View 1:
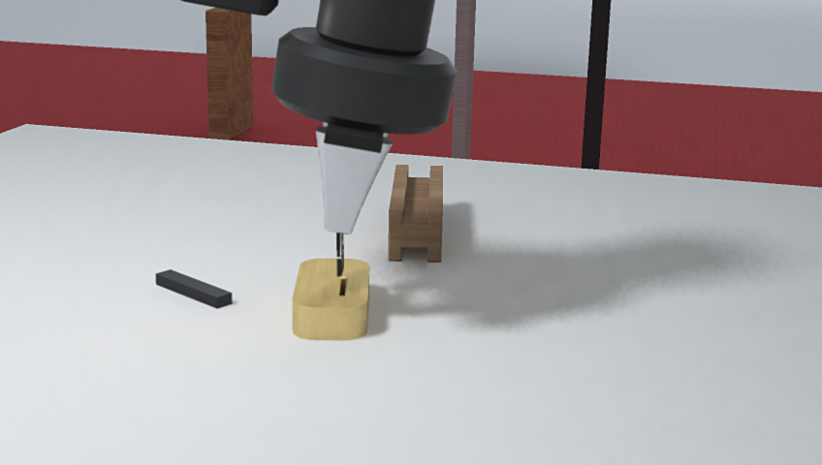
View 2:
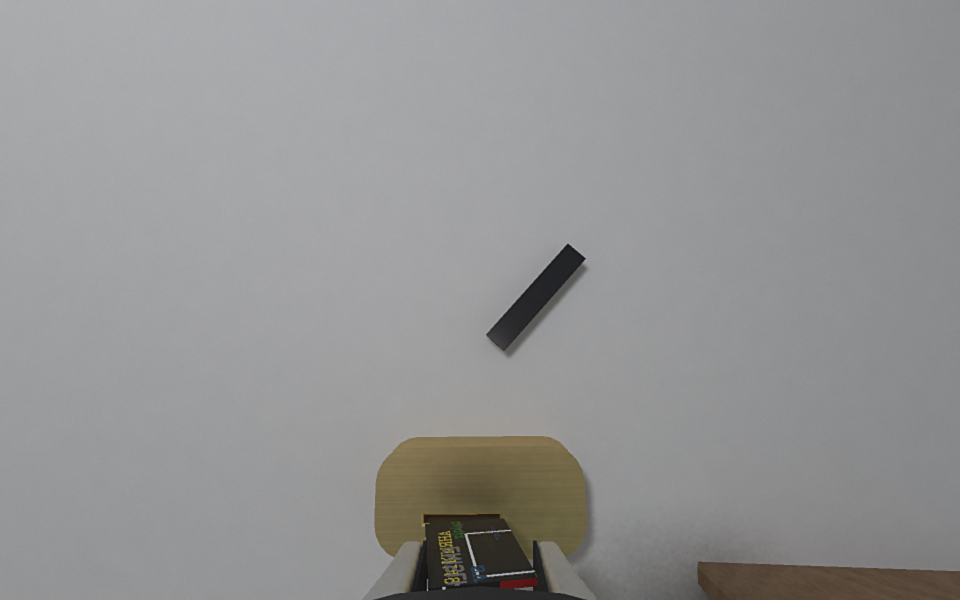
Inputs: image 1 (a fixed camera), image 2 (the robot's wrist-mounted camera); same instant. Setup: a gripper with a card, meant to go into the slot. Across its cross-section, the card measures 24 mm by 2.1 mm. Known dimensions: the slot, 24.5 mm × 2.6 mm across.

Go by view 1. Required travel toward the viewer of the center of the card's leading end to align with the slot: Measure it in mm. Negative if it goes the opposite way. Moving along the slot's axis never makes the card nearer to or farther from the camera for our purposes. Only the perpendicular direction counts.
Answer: 1.4

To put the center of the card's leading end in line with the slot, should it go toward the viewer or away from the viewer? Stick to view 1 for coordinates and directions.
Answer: toward

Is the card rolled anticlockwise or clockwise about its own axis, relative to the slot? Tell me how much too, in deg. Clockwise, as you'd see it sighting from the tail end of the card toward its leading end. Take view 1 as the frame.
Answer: 0°

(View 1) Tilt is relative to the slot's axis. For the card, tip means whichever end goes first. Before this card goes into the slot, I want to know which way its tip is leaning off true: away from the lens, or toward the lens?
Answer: Toward the lens
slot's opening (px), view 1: (342, 286)
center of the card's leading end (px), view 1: (340, 272)
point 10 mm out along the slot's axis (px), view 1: (343, 265)
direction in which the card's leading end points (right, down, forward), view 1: [0.01, 0.99, 0.13]
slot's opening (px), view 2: (461, 519)
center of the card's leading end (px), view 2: (465, 524)
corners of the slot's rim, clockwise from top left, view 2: (423, 515), (499, 514), (500, 523), (423, 524)
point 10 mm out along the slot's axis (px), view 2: (459, 534)
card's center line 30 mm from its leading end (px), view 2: (482, 581)
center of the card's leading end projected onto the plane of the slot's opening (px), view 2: (465, 515)
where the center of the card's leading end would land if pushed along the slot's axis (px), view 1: (340, 285)

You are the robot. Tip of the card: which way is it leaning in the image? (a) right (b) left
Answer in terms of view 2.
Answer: b

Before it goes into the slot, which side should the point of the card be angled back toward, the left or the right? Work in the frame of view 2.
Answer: It should be angled back toward the right.

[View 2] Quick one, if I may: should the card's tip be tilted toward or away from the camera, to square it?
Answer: Toward

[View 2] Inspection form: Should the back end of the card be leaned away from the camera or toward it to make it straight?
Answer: The back end should be leaned 3° away from the camera.
